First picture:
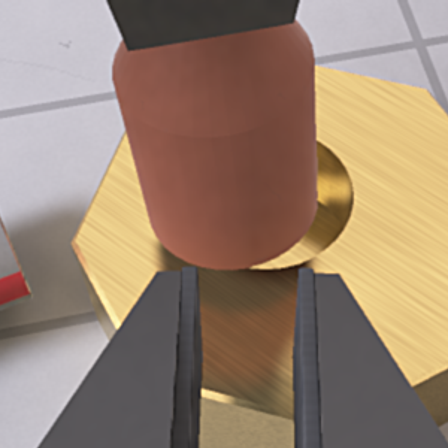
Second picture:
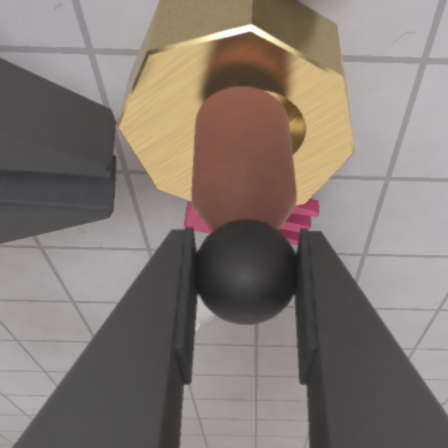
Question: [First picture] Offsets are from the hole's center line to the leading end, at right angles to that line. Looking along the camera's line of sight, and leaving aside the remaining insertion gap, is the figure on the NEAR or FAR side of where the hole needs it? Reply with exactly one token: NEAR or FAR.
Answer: NEAR

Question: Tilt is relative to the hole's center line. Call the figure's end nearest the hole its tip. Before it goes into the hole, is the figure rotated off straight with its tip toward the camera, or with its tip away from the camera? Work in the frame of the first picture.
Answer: It's rotated with its tip toward the camera.

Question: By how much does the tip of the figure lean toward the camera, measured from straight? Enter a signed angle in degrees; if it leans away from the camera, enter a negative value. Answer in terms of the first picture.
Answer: 3.1°

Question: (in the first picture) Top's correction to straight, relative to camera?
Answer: 3.1° toward the camera.

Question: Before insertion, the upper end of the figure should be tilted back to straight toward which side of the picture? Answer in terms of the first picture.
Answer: Right

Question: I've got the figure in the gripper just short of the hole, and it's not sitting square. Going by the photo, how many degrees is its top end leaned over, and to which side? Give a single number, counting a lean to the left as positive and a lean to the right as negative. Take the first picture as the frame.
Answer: 2.1°

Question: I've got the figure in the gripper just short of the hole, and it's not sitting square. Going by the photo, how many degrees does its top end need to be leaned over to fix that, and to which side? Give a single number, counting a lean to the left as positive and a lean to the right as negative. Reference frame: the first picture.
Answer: -2.1°

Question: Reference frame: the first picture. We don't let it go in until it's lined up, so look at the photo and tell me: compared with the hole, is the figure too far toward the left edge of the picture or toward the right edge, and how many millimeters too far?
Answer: Toward the left edge, 5.1 mm
